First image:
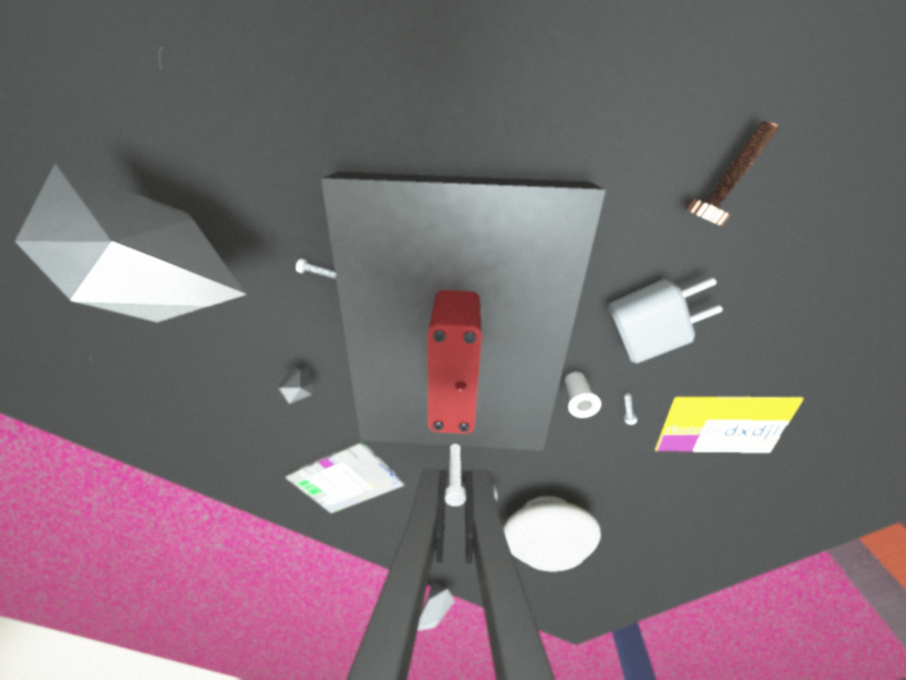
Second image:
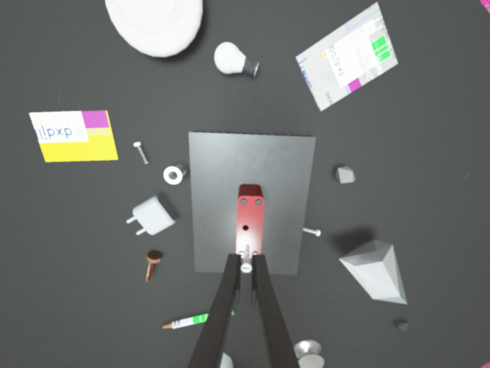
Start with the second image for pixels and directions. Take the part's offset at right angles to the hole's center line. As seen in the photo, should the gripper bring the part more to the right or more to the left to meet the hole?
It should bring it more to the left.
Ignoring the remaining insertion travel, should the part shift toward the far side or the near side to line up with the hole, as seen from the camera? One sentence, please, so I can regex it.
It should shift toward the far side.
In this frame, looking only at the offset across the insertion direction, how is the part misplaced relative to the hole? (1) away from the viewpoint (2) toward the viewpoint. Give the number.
2
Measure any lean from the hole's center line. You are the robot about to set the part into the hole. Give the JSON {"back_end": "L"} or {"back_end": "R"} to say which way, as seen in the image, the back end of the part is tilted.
{"back_end": "L"}
